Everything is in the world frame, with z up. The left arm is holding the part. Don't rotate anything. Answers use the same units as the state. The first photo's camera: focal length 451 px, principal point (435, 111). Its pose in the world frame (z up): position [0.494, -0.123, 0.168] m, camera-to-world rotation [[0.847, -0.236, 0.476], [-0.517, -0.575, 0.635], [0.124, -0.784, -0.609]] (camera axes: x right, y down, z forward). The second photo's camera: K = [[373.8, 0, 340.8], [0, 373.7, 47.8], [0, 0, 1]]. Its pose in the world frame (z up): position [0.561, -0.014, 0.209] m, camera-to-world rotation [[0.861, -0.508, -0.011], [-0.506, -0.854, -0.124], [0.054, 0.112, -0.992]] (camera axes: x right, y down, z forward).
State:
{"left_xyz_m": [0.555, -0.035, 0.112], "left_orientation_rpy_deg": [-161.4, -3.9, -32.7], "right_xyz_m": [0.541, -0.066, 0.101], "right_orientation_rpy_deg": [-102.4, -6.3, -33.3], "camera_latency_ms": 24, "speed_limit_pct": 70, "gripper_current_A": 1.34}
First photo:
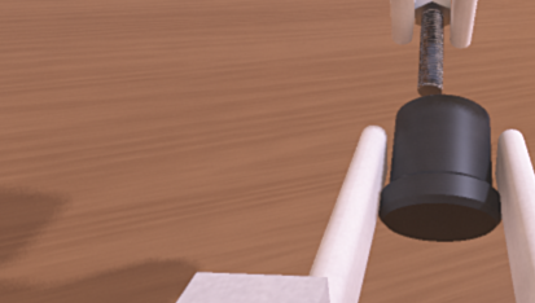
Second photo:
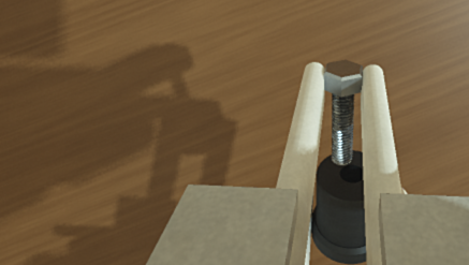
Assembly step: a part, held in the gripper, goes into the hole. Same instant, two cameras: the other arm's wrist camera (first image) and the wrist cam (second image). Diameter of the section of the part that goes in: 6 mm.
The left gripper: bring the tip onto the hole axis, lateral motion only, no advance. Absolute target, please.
[0.558, -0.036, 0.111]
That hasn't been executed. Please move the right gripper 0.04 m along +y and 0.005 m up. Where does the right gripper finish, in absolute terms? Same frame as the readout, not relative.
[0.541, -0.026, 0.106]
